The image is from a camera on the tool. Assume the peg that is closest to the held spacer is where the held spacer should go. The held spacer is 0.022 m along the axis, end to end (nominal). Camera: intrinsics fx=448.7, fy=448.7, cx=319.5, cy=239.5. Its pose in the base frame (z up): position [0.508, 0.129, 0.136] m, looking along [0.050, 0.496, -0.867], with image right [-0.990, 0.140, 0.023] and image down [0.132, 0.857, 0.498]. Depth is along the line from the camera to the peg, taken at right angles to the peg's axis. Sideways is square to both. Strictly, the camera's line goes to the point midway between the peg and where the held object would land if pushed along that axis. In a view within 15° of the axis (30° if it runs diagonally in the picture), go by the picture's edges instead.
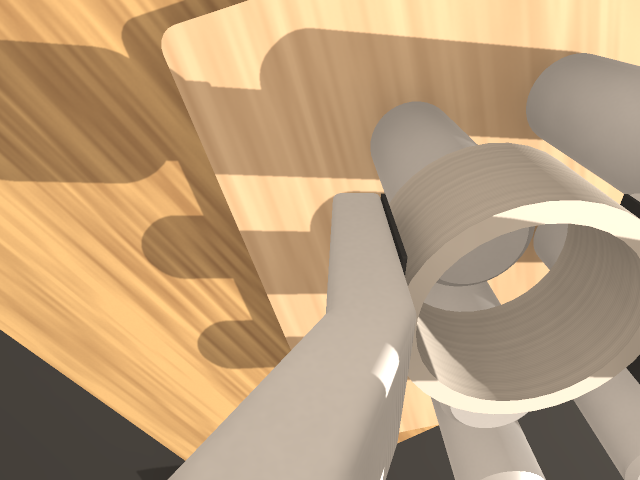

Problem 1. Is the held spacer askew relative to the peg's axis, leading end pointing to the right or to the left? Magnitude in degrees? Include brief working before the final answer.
Leading end at [478, 243]
20 mm back along its center line: [524, 314]
If it were straight, that would be at [524, 314]
The difference has a component of 0.8 px to the left
At about 7.33 px/mm, that's 0.8 / 7.33 = 0.1 mm
Its rear end leans asin(0.1 / 20) = 0° that way
=> 0°

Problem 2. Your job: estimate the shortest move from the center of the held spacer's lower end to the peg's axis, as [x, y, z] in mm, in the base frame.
[1.0, -1.0, 0.0]

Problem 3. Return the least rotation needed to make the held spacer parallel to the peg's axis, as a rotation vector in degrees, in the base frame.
[0, 0, 0]

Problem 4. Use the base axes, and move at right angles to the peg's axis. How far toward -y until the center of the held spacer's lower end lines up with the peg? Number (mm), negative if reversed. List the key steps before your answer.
Move to the right ≈ -0.4 mm, along [-0.88, -0.47, 0.00]
Move further from the camera ≈ -1.3 mm, along [-0.47, 0.88, 0.00]
y: -0.4 × -0.47 + -1.3 × 0.88 = -1.0 mm
=> 1.0

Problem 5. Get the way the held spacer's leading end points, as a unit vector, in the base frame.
[0.00, -0.01, -1.00]

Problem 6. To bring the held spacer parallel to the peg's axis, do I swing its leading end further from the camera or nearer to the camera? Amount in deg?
0°

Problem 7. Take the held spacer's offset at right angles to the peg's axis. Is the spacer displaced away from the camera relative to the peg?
Yes

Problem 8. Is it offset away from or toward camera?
Away

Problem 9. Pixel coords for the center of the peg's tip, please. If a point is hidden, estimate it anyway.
[472, 238]

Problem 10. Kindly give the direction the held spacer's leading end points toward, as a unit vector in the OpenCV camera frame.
[-0.02, -0.50, 0.86]

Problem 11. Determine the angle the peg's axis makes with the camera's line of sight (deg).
35°

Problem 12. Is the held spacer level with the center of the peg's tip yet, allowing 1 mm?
Yes

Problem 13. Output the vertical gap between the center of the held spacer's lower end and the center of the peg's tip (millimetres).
0.3 mm

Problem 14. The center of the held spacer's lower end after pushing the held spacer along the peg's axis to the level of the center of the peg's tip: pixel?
[478, 242]

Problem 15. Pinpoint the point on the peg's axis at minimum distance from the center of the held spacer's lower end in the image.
[473, 239]
